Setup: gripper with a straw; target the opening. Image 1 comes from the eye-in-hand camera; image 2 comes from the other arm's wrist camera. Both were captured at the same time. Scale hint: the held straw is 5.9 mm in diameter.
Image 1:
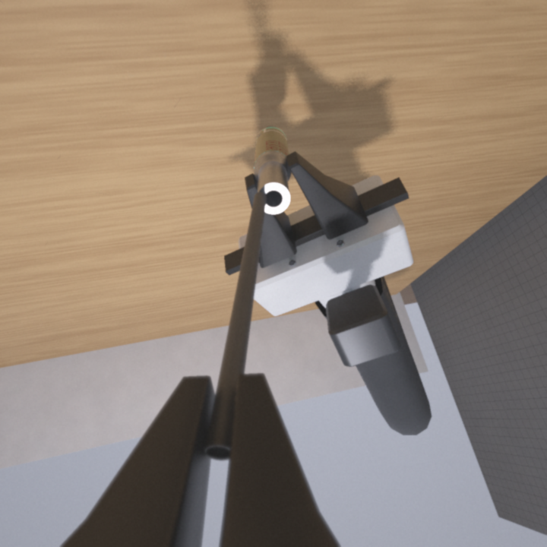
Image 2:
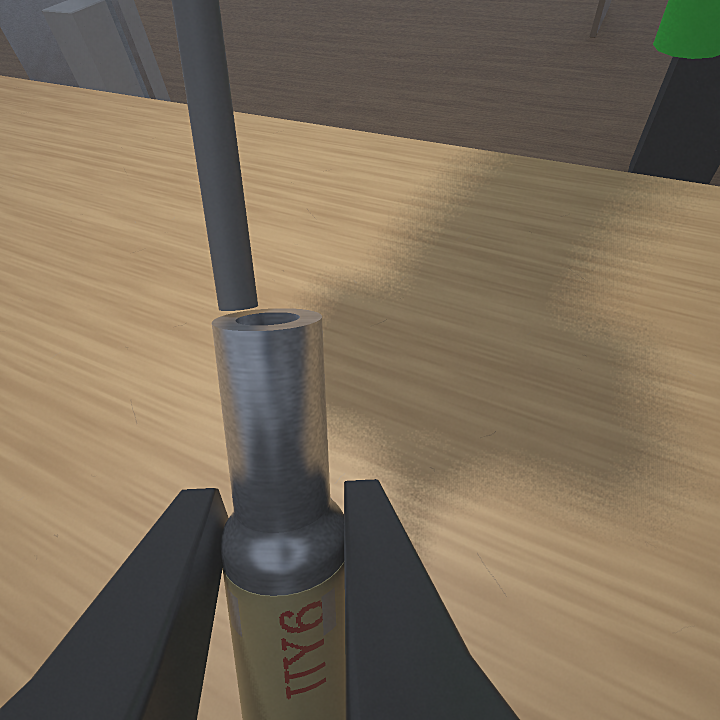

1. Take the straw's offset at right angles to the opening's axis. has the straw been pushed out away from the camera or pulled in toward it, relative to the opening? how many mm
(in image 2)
pushed out away from the camera, 5 mm

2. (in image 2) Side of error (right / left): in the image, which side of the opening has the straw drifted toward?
Left

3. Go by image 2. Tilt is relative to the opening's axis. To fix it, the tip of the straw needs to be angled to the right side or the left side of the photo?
It needs to be angled to the left side.

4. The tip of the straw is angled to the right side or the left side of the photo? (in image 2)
It is angled to the right side.

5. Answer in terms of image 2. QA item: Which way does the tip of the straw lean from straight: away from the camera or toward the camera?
The tip leans 1.8° toward the camera.

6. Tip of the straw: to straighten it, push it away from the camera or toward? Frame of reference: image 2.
Away

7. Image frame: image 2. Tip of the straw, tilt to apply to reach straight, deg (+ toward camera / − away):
-1.8°
